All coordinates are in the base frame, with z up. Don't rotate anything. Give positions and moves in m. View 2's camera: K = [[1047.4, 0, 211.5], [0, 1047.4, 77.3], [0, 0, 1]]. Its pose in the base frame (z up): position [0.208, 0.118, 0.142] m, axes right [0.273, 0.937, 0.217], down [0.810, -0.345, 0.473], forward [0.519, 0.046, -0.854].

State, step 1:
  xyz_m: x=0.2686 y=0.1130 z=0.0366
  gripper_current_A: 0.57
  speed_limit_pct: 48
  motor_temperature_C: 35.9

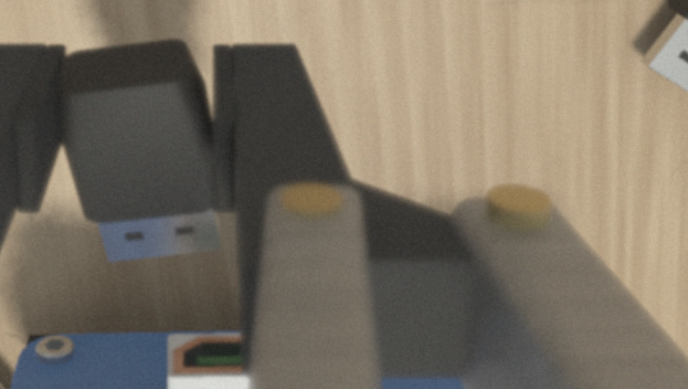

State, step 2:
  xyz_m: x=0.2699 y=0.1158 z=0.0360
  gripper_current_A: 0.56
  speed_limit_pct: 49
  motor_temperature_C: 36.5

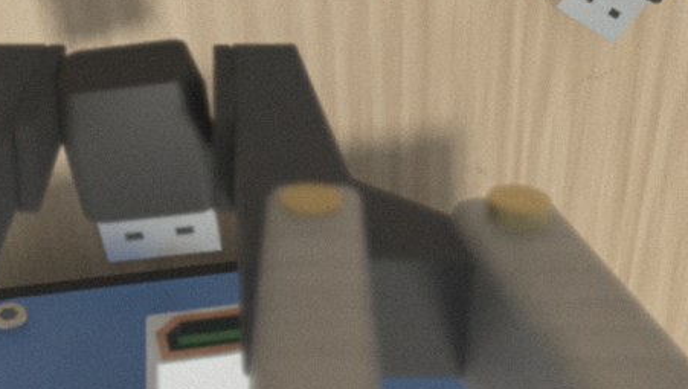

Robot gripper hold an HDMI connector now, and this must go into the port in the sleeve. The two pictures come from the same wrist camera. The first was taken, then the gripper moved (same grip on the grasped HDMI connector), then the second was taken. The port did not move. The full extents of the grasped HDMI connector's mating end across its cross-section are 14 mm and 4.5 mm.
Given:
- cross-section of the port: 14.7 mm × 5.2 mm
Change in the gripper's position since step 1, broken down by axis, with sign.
x=0.0013 y=0.0028 z=-0.0006
